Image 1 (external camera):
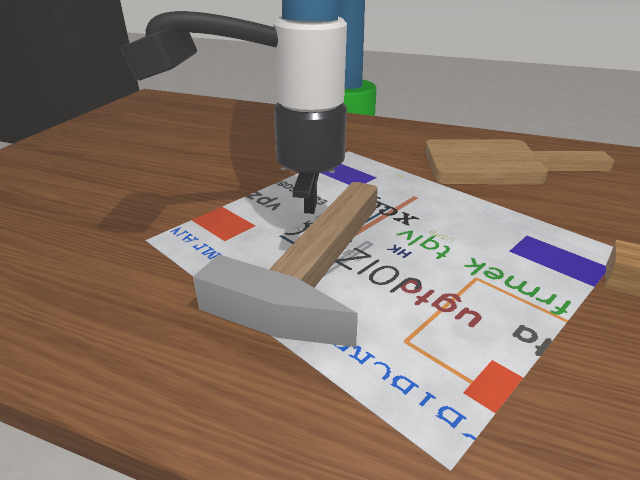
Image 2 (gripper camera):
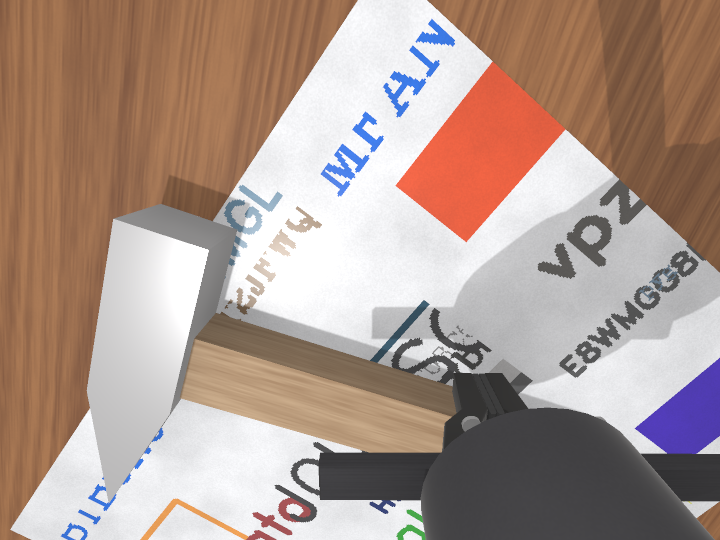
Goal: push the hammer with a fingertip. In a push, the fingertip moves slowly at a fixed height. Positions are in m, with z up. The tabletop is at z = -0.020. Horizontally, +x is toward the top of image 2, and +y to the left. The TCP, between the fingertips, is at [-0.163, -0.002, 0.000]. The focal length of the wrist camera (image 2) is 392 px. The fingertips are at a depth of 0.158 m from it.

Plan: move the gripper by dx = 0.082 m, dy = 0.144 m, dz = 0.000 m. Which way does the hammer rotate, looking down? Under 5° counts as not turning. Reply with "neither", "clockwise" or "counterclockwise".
counterclockwise

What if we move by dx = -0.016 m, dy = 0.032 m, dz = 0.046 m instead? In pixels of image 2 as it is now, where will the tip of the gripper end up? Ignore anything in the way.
[410, 516]

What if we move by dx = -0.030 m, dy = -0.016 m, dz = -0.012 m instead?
[498, 424]

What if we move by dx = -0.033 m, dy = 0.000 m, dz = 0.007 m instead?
[474, 461]
